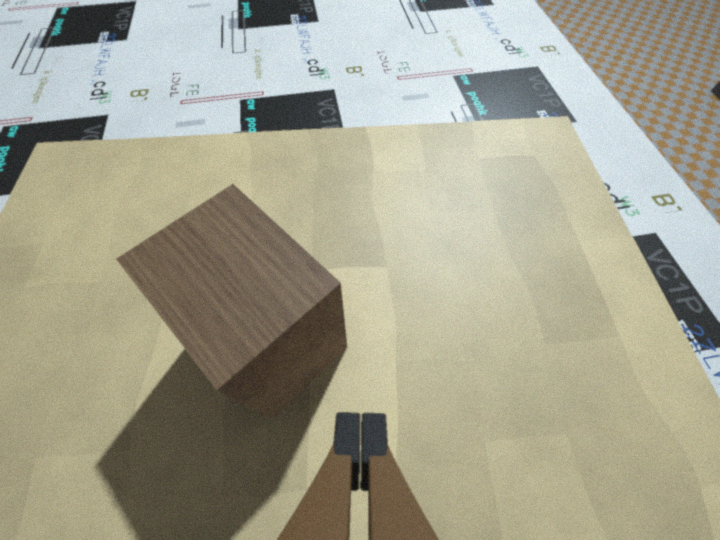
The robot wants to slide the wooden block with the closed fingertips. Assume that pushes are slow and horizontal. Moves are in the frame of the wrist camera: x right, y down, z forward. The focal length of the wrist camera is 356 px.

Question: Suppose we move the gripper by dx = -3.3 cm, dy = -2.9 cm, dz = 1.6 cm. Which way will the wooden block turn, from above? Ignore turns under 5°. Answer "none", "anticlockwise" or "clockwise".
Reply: none

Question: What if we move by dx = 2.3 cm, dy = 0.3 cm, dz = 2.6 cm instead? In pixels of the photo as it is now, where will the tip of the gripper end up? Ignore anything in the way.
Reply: [416, 406]

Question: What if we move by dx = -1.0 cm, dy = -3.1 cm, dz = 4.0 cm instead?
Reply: [337, 318]

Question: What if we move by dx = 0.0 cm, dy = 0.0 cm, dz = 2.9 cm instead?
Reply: [360, 396]
